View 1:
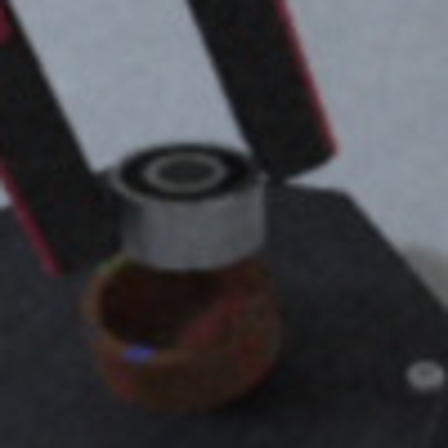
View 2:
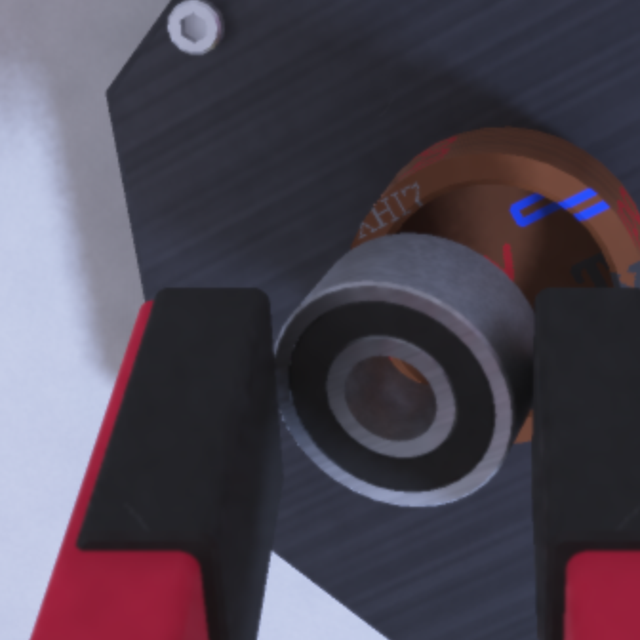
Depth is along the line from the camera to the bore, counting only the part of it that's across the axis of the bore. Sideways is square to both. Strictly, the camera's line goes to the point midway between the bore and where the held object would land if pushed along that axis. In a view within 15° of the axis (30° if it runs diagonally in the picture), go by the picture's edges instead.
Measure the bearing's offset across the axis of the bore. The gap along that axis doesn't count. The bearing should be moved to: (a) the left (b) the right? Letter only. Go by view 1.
a
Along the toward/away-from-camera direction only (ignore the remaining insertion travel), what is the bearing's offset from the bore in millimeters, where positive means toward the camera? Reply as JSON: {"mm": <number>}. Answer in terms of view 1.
{"mm": -1}
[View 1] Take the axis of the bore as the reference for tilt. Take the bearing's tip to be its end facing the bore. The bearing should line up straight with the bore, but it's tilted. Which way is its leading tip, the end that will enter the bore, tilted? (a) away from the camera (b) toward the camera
b
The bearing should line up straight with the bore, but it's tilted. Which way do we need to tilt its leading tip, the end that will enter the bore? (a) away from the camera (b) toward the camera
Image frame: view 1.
a
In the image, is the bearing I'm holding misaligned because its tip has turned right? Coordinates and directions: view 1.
No
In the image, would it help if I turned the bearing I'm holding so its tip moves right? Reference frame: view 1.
Yes
